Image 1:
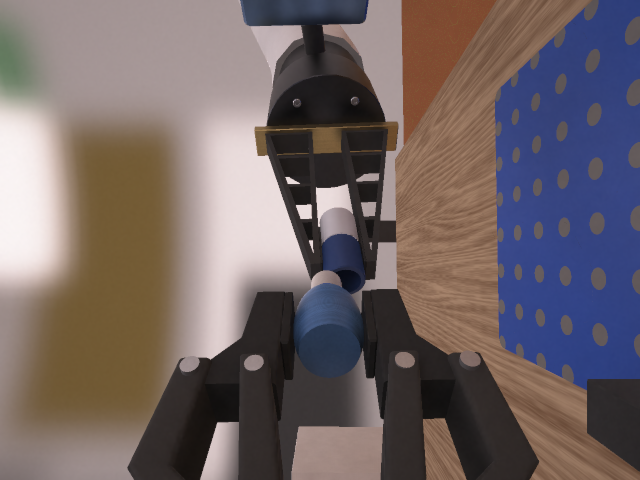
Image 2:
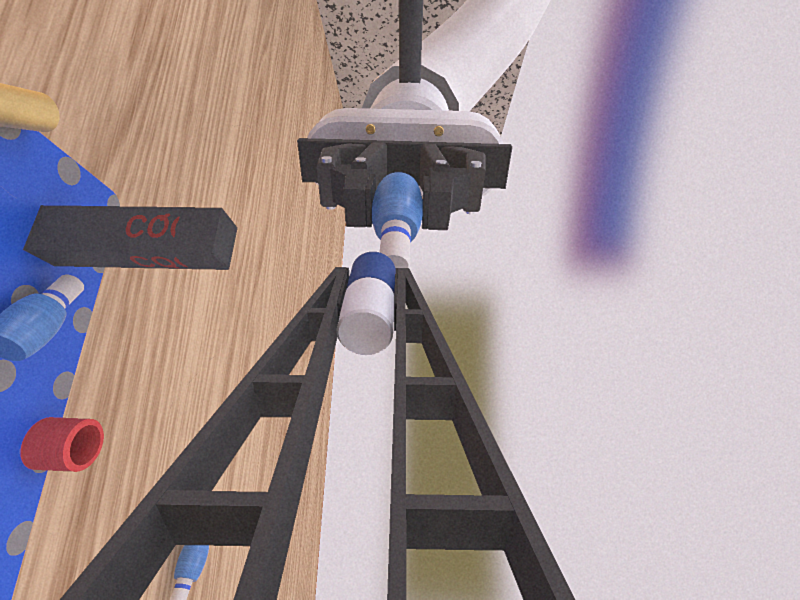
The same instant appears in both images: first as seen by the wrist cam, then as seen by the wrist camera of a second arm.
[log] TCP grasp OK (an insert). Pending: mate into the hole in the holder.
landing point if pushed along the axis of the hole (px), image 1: (325, 279)
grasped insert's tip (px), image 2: (393, 265)
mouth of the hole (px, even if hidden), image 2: (373, 271)

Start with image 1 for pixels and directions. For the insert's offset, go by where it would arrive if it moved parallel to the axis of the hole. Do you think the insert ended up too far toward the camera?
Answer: Yes

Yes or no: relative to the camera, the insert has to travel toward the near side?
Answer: No
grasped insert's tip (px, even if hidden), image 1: (326, 283)
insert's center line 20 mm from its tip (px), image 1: (327, 309)

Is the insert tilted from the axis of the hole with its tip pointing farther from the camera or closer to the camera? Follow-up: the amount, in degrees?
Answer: 21° farther

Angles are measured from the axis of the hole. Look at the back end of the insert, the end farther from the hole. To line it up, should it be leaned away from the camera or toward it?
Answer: Away
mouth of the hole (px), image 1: (344, 281)
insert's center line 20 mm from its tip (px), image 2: (396, 227)
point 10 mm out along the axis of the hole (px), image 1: (347, 301)
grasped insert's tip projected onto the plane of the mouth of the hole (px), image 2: (393, 268)
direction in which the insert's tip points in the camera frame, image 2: [-0.04, 0.79, -0.62]
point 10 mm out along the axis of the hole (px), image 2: (375, 259)

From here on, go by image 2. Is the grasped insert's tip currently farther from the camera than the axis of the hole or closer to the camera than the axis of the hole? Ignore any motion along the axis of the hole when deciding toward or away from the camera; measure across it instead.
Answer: closer

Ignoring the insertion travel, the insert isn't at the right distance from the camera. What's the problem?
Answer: It's too close to the camera.

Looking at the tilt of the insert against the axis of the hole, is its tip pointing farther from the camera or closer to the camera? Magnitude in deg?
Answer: 21° farther

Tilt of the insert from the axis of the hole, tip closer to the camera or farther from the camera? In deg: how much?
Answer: 21° farther
